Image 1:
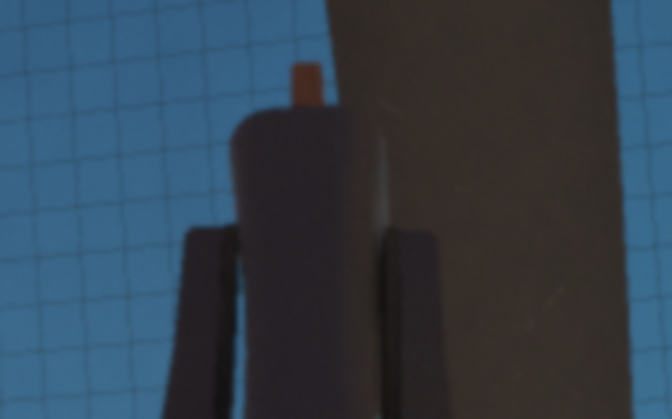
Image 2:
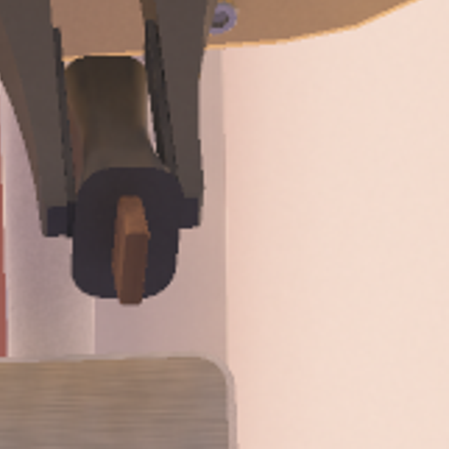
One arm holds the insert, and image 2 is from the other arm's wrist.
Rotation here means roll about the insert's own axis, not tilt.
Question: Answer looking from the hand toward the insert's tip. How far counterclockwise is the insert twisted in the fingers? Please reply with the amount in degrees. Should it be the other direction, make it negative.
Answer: 4
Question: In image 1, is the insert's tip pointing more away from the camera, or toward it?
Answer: Away
